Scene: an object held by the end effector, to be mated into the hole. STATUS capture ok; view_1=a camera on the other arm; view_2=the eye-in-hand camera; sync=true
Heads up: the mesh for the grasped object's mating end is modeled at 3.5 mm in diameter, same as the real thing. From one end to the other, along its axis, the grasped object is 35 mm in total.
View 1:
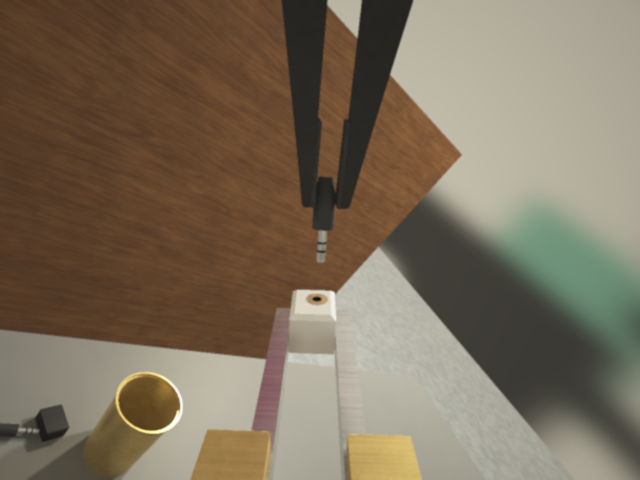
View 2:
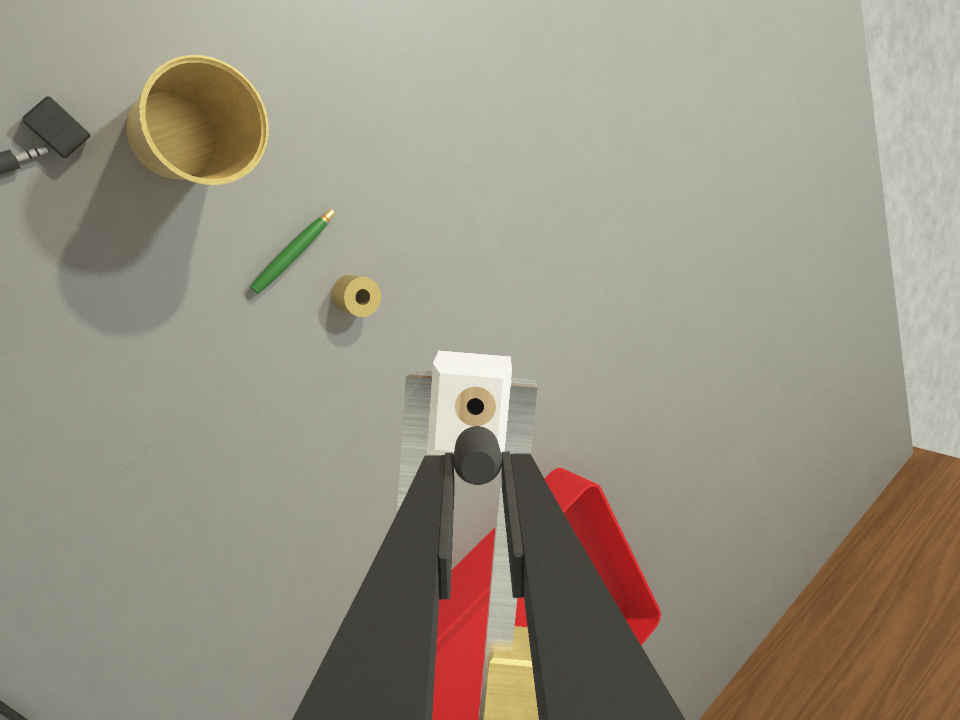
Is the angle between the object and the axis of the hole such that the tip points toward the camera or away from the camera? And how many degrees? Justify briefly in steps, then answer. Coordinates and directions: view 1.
Tip at (320, 261)
30 mm back along its center line: (325, 188)
If it were straight, that would be at (323, 191)
The difference has a component of 3.3 px away from the camera
At about 0.68 px/mm, that's 3.3 / 0.68 = 4.9 mm
Its rear end leans asin(4.9 / 30) = 9° that way, so its tip points toward the camera
Final answer: Toward, 9 deg
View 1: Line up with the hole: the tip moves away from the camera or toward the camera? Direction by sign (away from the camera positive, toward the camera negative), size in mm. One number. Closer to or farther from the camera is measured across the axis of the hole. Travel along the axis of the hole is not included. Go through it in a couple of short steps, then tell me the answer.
View 1: tip at (320, 261), hole at (316, 299)
View 2: tip at (476, 437), hole at (475, 406)
Let g be the gap along the axis, d the offset away from view 1's camera, and s the offset to the right in view 1
s ≈ 0.9 mm
In view 1 it looks 15.4 mm out along the axis: 0.85 g + 0.52 d = 15.4
In view 2 it looks 6.5 mm out along the axis: 0.26 g - 0.97 d - 0.02 s = 6.5
Solving: g = 19.1 mm, d = -1.6 mm
Final answer: +1.6
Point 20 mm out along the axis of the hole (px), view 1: (318, 257)
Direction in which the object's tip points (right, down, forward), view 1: [-0.06, 0.97, 0.24]
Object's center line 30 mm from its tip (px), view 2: (477, 463)
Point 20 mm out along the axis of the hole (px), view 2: (472, 430)
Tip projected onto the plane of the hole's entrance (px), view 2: (478, 413)
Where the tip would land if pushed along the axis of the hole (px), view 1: (318, 301)
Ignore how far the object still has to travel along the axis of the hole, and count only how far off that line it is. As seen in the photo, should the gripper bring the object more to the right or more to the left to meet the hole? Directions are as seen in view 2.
It should bring it more to the left.
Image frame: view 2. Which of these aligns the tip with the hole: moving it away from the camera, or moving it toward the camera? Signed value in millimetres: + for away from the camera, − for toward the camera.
-1.7
